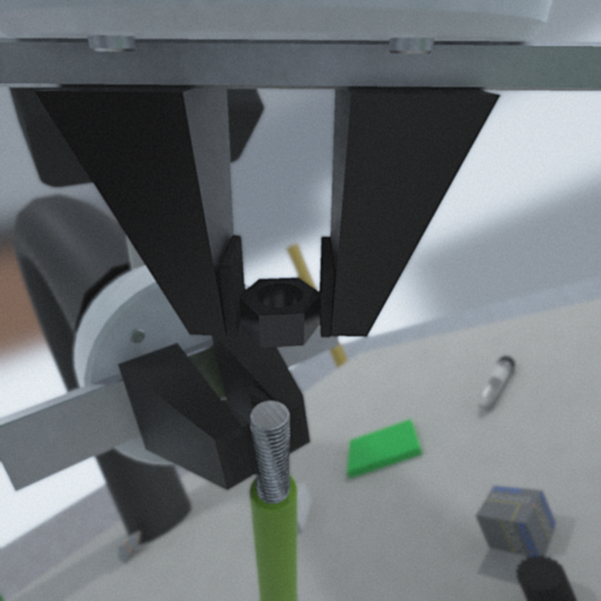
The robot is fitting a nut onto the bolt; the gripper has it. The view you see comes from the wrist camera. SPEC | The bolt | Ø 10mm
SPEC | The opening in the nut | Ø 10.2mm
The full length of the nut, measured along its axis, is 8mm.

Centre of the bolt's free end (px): [269, 414]
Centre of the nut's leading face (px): [280, 326]
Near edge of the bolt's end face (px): [270, 429]
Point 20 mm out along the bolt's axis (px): [266, 352]
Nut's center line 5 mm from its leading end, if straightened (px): [280, 308]
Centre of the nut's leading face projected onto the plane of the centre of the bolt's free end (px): [282, 402]

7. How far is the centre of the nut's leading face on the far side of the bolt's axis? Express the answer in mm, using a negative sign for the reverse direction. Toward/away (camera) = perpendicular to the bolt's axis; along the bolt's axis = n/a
3.7

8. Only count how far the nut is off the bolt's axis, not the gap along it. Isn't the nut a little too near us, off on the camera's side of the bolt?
No
